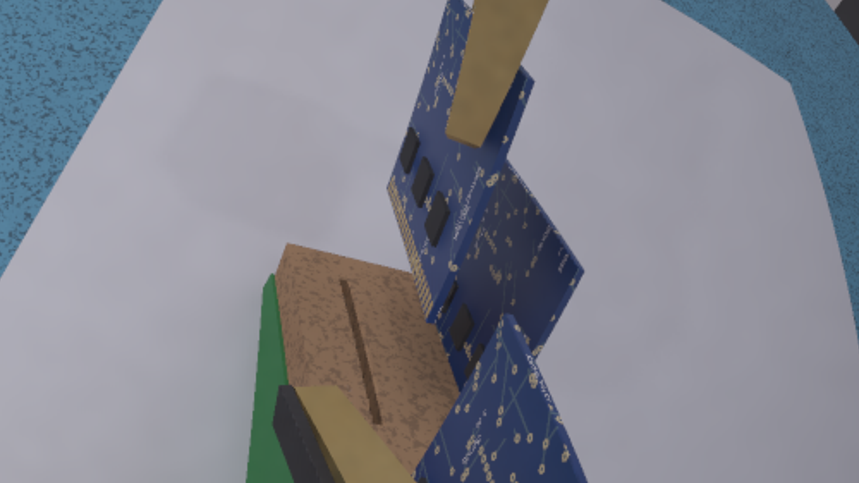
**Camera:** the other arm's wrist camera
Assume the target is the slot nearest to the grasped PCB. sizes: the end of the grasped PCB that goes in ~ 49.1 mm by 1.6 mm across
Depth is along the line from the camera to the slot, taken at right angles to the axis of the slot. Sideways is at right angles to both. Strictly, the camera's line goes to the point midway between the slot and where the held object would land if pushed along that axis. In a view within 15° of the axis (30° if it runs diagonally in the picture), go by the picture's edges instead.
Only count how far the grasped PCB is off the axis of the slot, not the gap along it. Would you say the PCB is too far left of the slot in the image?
No

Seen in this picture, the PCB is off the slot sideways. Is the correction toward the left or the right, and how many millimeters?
Toward the left, 0.9 mm

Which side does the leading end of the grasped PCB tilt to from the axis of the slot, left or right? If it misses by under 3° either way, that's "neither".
neither

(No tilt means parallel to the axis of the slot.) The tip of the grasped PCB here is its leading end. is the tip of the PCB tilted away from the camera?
yes

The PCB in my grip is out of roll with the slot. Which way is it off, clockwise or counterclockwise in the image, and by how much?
Clockwise, by 2°.

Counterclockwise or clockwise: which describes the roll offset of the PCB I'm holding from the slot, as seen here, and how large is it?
Clockwise, 2°.

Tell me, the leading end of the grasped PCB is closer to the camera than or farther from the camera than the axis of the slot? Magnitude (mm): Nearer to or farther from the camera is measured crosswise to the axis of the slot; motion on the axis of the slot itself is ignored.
3.0 mm farther

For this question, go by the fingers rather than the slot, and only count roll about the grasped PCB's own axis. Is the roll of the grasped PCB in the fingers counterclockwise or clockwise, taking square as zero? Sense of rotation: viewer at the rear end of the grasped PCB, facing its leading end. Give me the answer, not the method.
counterclockwise
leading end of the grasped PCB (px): (407, 248)
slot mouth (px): (360, 342)
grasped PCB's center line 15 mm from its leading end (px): (433, 184)
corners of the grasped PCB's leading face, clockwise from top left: (386, 190), (392, 191), (433, 323), (425, 321)
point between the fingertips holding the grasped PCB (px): (465, 112)
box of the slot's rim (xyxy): [340, 277, 384, 424]
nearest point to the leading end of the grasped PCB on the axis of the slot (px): (401, 252)
